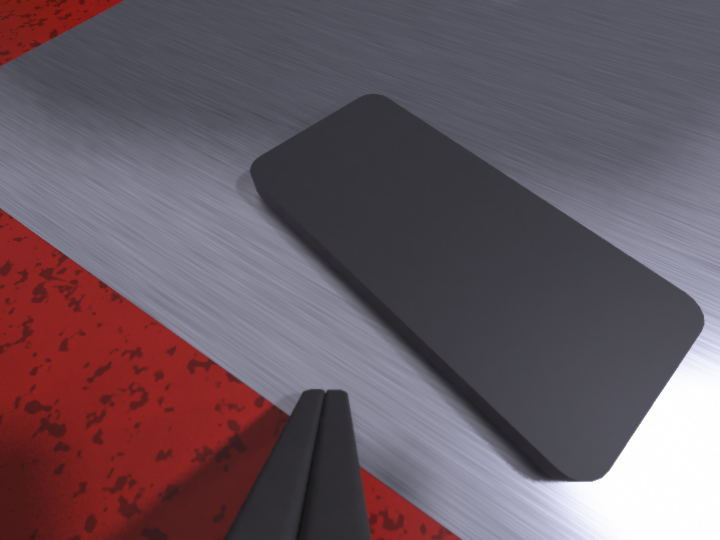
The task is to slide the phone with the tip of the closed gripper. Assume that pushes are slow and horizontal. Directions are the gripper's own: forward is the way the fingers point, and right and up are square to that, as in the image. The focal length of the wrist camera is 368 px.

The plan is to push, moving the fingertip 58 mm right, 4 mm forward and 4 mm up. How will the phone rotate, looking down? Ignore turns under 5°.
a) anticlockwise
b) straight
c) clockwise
a

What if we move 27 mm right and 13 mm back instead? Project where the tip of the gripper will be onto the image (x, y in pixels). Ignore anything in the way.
(436, 435)
